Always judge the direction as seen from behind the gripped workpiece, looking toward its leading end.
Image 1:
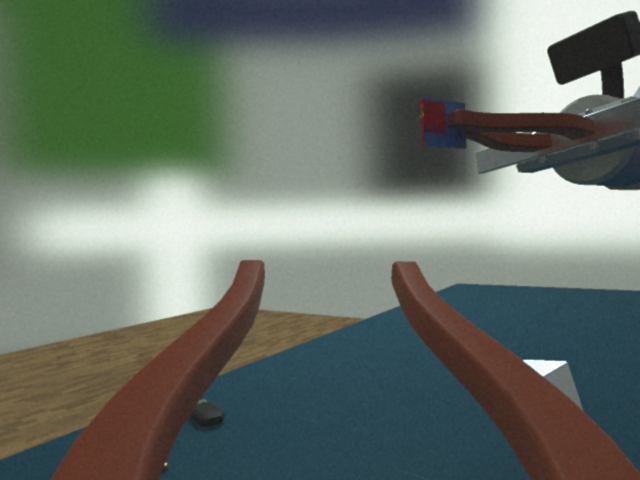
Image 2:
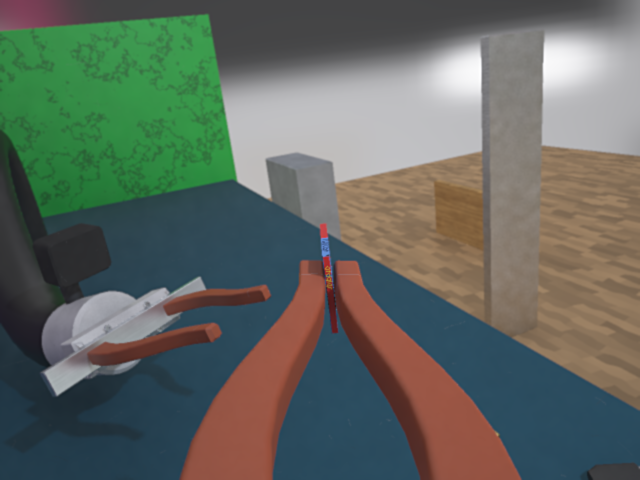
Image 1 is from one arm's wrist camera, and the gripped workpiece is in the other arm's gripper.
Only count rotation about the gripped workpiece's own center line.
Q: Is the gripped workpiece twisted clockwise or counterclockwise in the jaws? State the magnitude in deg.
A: 8° counterclockwise

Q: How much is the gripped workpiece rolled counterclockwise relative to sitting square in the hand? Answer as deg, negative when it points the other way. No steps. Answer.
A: 8

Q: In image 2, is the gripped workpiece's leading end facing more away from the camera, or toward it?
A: Away
